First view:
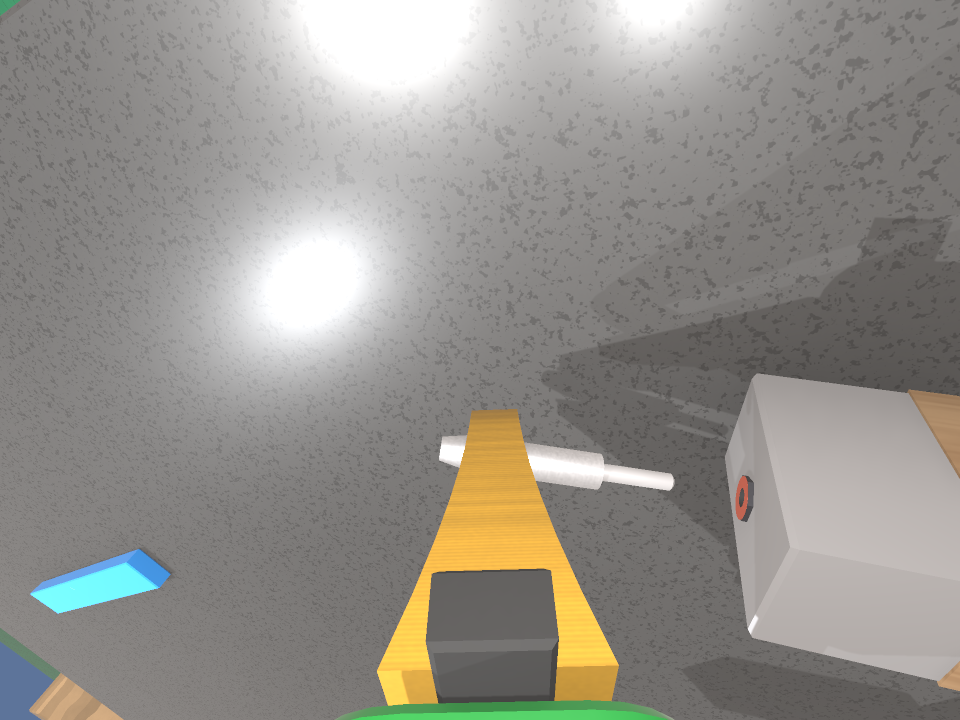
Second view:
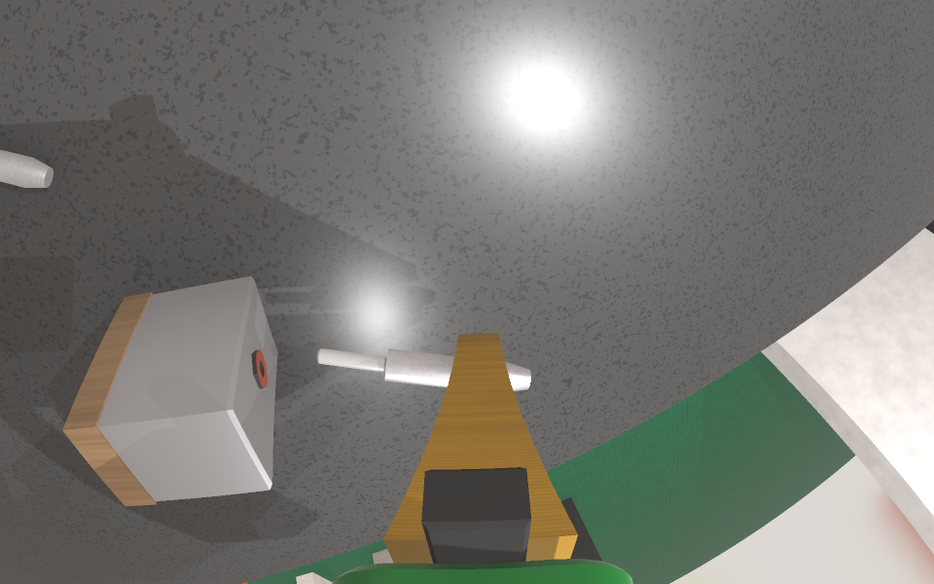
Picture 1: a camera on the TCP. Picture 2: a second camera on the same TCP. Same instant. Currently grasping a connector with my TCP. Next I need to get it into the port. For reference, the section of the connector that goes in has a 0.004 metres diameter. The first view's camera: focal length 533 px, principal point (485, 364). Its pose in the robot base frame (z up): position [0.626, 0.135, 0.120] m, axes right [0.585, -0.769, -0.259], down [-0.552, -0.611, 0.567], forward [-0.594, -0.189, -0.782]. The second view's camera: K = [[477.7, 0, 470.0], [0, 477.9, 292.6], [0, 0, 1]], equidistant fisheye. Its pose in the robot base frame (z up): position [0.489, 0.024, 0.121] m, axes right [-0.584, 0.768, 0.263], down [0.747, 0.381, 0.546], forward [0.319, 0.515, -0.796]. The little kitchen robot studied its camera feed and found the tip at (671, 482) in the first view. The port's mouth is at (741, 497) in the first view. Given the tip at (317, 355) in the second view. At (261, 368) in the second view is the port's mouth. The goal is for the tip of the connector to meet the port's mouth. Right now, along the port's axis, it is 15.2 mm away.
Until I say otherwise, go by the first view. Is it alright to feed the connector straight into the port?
Not yet. Swing the connector's back end 17 degrees to the far side, pivoting on its tip. Shift the connector 0.6 mm toward the bottom of the picture and 1.0 mm to the near side. Then guide it straight in.
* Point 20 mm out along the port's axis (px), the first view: (651, 481)
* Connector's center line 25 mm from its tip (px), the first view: (569, 467)
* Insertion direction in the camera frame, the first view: [0.97, 0.14, -0.22]
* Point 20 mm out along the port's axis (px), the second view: (336, 356)
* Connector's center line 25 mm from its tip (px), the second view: (413, 367)
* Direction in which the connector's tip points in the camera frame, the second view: [-0.98, -0.12, -0.13]
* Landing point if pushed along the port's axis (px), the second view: (261, 364)
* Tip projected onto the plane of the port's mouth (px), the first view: (740, 494)
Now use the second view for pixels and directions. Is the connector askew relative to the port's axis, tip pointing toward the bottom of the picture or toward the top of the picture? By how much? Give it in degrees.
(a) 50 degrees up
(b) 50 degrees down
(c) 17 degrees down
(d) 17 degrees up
d
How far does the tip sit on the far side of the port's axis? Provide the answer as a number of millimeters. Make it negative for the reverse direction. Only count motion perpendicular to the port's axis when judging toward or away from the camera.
0.7
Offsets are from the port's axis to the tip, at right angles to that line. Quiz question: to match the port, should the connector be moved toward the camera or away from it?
Toward it
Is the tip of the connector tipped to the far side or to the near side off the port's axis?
Far side
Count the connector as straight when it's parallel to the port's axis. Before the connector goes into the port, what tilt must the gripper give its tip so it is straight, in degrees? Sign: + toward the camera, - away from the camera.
+3°
